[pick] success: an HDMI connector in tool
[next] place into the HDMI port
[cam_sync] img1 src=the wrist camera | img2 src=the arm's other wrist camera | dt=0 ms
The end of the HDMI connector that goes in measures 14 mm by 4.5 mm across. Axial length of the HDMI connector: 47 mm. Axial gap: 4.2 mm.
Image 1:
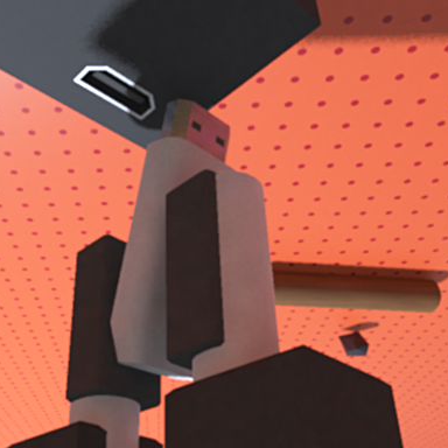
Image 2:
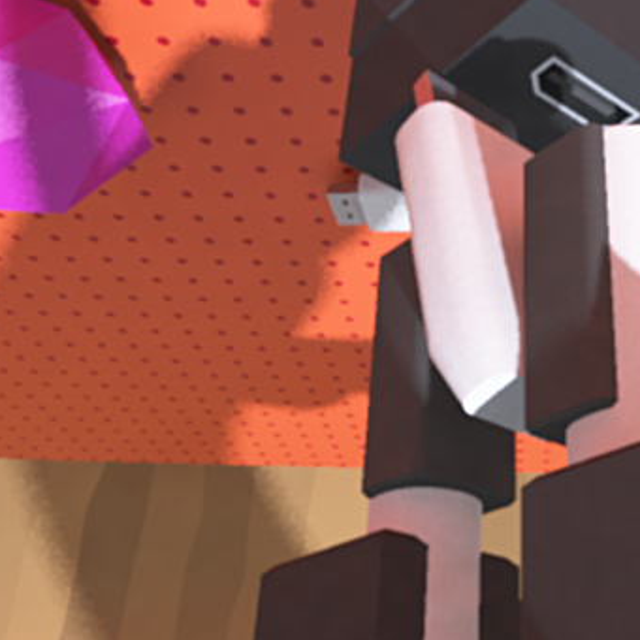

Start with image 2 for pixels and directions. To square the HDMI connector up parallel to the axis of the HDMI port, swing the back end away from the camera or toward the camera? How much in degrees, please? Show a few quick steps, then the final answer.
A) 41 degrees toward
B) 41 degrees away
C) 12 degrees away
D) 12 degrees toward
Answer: If it were straight, the HDMI connector would be seen about 49° from end-on
It's seen about 37° from end-on
Its back end leans 49 - 37 = 12° toward the camera, so its tip points away from the camera
So: C
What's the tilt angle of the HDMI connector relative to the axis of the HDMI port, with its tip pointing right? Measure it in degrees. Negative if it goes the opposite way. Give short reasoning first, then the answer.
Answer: Tip at [459, 108]
30 mm back along its center line: [500, 277]
If it were straight, that would be at [446, 318]
The difference has a component of 55.2 px right
At about 9.31 px/mm, that's 55.2 / 9.31 = 5.9 mm
Its back end leans asin(5.9 / 30) = 11° that way, so its tip points left
So: -11
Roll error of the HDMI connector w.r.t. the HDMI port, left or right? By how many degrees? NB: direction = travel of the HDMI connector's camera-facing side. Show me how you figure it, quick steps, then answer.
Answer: Across its tip, its midline runs from [448, 120] to [471, 96]
Matched to the HDMI port, that would run from [449, 121] to [471, 95]
So it's rolled about 1° right
So: Right, 1 degree
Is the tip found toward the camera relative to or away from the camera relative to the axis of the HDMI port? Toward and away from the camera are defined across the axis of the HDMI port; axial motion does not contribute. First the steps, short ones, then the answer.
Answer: Image 2: tip at [459, 108], HDMI port at [581, 98]
Image 1: tip at [203, 116], HDMI port at [119, 91]
Let g be the gap along the axis, d the offset away from image 2's camera, and s the offset to the right in image 2
s ≈ -15.4 mm
In image 2 it looks 0.7 mm out along the axis: 0.75 g + 0.66 d + 0.05 s = 0.7
In image 1 it looks 4.1 mm out along the axis: 0.71 g - 0.71 d + 0.04 s = 4.1
Solving: g = 4.2 mm, d = -2.5 mm
So: Toward
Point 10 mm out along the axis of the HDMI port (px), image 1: [118, 133]
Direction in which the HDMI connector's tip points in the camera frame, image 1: [0.19, -0.95, 0.25]
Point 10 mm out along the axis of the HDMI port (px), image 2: [582, 160]
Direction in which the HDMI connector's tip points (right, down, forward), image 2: [-0.16, -0.72, 0.67]
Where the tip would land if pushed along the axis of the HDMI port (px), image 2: [461, 83]
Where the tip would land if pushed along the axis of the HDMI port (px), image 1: [202, 99]
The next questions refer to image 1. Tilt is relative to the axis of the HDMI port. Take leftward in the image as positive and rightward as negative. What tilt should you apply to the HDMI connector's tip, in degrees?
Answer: 12°
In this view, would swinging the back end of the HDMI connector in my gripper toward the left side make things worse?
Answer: Yes
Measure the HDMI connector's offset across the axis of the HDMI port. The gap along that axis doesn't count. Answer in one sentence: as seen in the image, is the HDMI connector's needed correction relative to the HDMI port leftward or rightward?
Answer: Its needed correction is leftward.
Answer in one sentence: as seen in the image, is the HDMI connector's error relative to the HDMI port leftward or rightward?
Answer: Its error is rightward.
